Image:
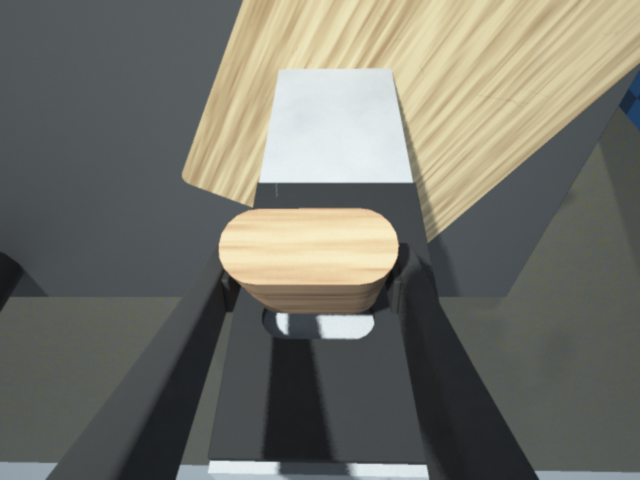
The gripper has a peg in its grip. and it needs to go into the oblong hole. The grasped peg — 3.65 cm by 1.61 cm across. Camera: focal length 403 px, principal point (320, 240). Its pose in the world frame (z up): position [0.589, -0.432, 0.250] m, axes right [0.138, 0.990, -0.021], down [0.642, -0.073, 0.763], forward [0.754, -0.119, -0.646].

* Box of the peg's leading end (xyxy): [256, 260, 378, 313]
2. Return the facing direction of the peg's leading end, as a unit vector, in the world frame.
[0.92, -0.09, -0.37]
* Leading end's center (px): (317, 286)
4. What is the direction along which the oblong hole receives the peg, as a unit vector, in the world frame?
[0.99, -0.12, 0.00]
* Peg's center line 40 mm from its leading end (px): (307, 245)
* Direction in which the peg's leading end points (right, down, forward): [0.04, 0.32, 0.95]
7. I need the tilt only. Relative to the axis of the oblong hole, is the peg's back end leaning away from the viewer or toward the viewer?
Toward
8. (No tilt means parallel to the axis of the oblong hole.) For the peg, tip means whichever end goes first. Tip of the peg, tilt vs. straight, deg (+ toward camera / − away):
-22°
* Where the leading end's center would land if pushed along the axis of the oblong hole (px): (318, 312)
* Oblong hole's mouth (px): (318, 315)
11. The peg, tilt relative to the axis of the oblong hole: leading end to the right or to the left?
Right
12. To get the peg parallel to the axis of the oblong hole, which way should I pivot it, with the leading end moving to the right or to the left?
Left
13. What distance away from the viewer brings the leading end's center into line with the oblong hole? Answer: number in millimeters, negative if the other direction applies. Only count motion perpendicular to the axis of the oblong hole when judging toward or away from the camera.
-1.0
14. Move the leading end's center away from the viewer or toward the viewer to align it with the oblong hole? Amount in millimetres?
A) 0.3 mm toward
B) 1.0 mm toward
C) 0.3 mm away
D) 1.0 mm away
B
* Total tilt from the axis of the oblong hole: 22 degrees
